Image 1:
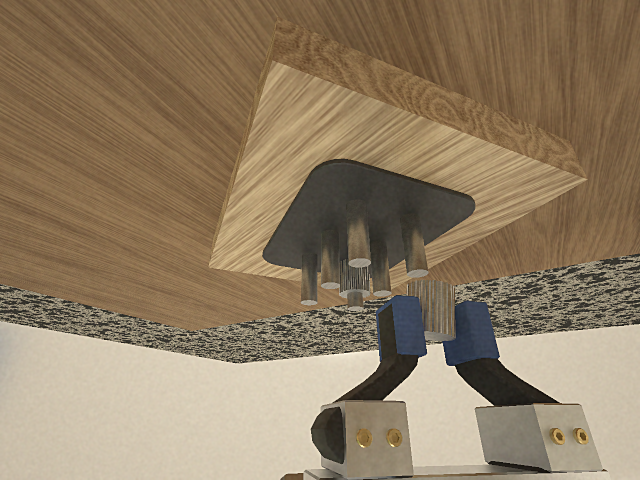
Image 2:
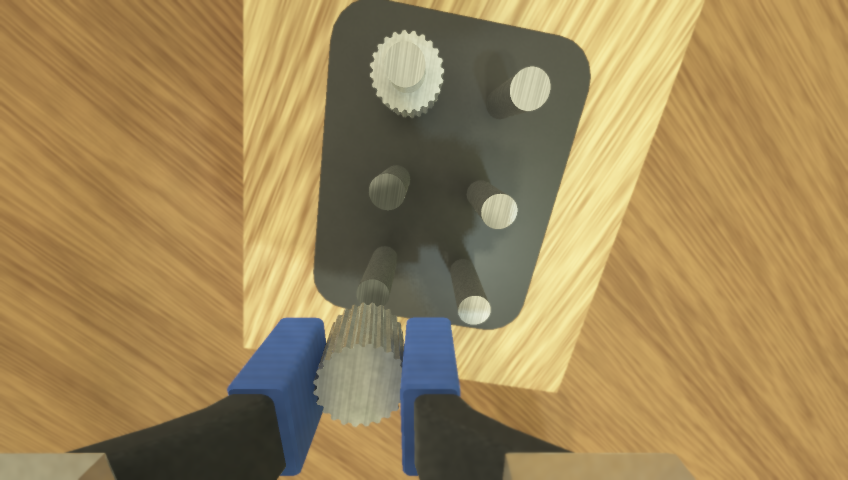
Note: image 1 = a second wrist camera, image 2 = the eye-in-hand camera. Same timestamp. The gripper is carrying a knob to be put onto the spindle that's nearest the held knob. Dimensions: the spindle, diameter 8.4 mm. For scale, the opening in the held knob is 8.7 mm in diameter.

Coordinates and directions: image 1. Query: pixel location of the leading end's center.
(430, 287)
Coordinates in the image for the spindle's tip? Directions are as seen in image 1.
(417, 273)
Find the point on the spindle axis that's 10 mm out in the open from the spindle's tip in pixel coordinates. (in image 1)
(421, 297)
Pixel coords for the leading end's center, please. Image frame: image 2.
(366, 336)
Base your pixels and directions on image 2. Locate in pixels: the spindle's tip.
(372, 294)
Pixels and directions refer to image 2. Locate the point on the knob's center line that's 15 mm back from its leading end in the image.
(363, 376)
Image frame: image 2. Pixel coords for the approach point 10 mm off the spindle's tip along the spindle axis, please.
(365, 315)
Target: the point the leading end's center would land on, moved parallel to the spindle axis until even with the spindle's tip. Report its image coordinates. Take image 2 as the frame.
(372, 317)
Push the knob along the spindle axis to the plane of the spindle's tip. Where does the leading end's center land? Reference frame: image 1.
(427, 267)
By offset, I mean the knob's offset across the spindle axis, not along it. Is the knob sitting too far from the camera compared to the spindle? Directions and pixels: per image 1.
No
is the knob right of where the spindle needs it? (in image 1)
yes
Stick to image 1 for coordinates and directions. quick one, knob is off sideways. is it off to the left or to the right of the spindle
to the right
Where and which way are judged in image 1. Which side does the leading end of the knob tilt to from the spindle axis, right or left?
right
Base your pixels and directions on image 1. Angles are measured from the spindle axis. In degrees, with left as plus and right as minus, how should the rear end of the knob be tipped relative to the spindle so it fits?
-9°
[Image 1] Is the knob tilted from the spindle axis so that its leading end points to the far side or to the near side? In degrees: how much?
near side, 1 deg
